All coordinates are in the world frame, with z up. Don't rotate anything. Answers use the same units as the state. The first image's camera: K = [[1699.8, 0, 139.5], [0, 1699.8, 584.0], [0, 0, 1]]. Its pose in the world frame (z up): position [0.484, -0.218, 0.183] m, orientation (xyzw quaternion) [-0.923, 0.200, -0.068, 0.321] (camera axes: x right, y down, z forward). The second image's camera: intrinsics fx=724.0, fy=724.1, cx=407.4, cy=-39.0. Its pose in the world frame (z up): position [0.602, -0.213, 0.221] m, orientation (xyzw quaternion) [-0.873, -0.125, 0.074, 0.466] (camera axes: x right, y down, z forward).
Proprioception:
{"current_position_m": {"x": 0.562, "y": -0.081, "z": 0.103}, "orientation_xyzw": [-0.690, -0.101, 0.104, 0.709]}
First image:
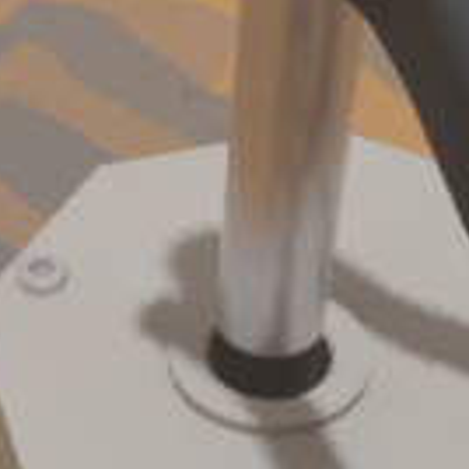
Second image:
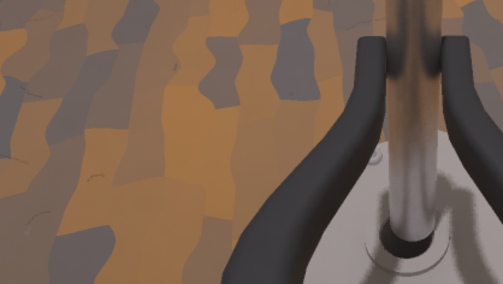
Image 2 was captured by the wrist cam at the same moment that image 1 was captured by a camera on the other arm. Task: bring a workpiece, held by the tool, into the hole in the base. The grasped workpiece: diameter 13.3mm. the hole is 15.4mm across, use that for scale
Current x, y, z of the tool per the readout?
{"x": 0.562, "y": -0.081, "z": 0.103}

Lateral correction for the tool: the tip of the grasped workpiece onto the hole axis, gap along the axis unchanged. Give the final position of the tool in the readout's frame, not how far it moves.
{"x": 0.561, "y": -0.083, "z": 0.103}

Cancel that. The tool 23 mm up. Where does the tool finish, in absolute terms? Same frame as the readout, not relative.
{"x": 0.562, "y": -0.081, "z": 0.126}
